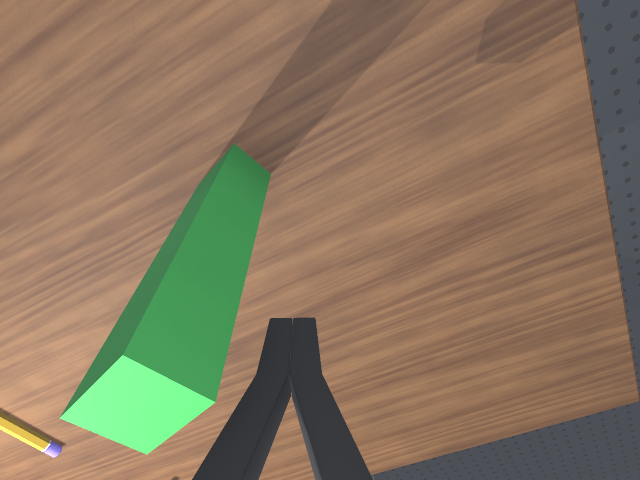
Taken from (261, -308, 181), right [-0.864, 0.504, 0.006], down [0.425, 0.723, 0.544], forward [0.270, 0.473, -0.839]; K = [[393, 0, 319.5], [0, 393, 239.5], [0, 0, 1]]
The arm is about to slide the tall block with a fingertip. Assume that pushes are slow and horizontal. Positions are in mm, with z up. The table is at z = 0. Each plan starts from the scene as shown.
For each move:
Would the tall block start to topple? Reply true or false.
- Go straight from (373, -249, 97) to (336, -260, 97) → true
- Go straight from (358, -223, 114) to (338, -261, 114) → true
